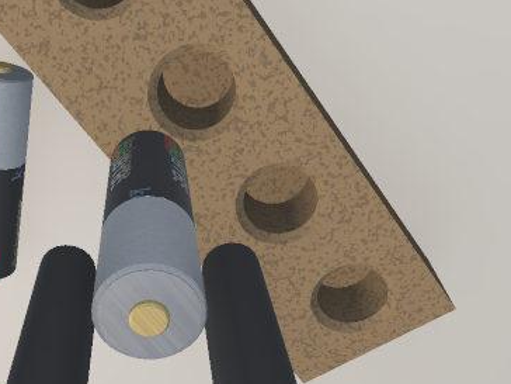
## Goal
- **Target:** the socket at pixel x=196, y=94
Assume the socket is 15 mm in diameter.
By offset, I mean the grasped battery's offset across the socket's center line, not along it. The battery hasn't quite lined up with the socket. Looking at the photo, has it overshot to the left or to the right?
It has overshot to the left.
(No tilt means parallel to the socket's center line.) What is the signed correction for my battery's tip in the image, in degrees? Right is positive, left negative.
5°
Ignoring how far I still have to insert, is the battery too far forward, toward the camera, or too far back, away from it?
It's too far back.
